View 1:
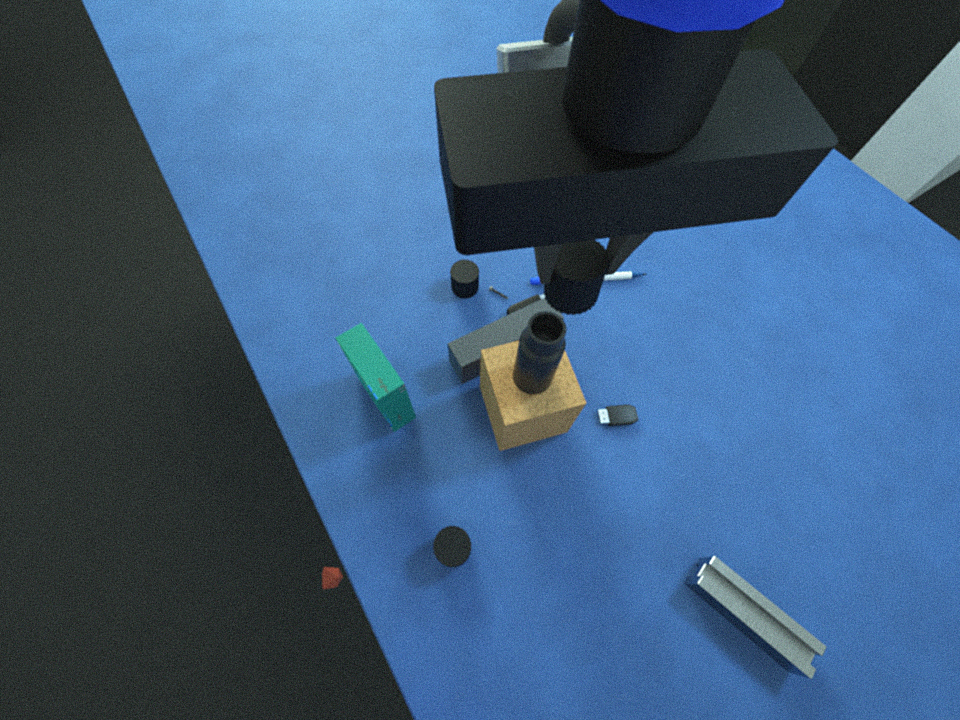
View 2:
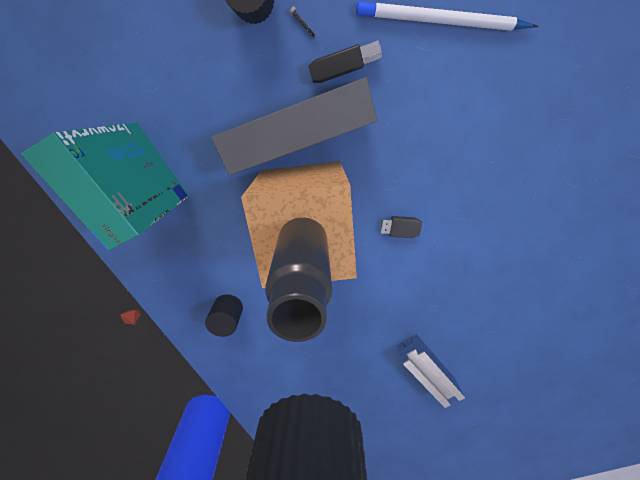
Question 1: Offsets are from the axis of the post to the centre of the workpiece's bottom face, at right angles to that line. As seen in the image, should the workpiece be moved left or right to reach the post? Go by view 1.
Left
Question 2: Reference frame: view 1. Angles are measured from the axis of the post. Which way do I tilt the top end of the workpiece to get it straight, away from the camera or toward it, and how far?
Toward the camera, 2 degrees
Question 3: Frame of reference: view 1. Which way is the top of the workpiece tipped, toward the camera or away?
away
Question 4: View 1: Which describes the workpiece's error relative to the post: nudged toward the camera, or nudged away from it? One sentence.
It's nudged toward the camera.
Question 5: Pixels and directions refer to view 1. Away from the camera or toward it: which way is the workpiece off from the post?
toward
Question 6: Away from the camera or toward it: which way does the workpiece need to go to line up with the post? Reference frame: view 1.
away
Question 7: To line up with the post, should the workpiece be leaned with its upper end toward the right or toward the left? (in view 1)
Its upper end should be leaned toward the right.
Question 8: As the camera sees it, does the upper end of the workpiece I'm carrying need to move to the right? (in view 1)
Yes
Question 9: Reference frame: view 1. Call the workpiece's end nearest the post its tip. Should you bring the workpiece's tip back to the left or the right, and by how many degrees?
The left, 4°
